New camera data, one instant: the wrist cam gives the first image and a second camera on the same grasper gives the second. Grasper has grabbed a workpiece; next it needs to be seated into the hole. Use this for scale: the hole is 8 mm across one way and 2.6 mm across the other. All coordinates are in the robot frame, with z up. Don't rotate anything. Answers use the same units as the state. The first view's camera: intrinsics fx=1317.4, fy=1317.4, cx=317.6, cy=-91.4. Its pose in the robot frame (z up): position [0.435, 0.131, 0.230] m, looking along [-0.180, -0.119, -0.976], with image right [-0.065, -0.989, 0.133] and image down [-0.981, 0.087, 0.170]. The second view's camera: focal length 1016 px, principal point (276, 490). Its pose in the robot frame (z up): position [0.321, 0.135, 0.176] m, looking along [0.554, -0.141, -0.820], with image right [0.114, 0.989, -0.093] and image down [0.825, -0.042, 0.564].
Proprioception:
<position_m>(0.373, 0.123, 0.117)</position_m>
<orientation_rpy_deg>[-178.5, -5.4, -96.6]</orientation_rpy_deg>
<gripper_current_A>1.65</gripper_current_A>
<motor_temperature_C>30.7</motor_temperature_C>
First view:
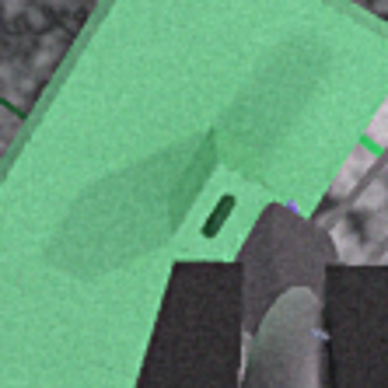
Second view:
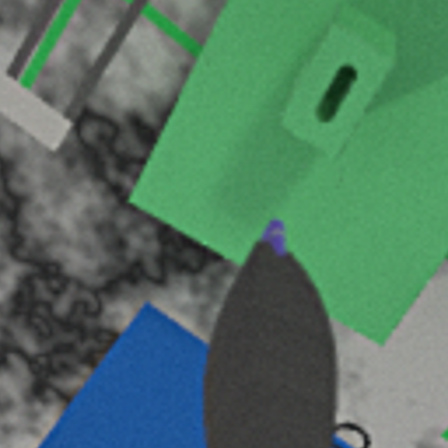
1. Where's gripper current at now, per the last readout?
1.65 A

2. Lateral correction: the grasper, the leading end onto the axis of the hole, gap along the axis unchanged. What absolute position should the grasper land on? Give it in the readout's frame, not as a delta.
(0.364, 0.131, 0.117)
